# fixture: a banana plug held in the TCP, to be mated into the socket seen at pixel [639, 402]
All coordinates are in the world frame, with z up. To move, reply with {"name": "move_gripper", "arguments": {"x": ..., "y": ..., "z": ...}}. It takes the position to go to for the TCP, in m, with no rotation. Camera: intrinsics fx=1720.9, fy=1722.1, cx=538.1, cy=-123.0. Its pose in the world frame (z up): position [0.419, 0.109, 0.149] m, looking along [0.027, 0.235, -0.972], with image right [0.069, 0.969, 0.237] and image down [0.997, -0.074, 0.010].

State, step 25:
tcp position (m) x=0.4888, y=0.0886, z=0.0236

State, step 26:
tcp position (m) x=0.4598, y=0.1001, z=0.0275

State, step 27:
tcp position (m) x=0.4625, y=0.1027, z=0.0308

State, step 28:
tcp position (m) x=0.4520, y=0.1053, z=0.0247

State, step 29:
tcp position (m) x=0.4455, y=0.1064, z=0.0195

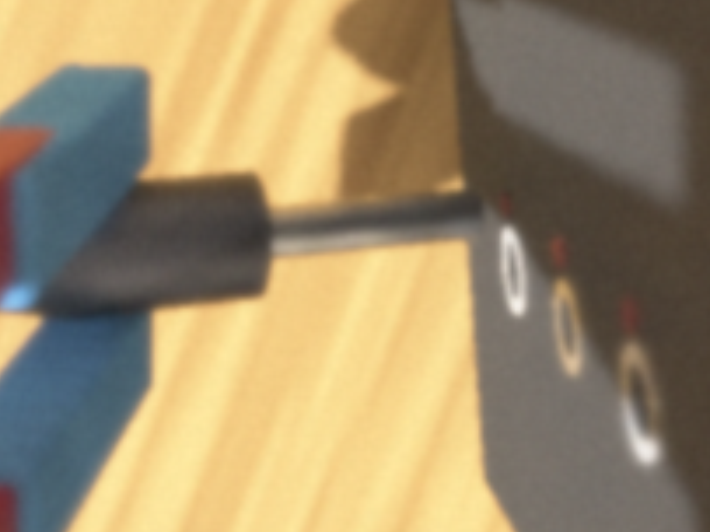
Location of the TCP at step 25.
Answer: x=0.4888, y=0.0886, z=0.0236
